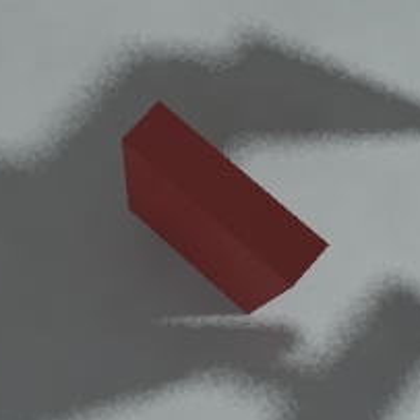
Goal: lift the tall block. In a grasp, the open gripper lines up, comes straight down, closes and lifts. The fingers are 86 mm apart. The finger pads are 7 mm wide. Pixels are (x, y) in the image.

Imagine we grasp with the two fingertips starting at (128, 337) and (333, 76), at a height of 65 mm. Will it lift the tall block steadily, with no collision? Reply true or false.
true
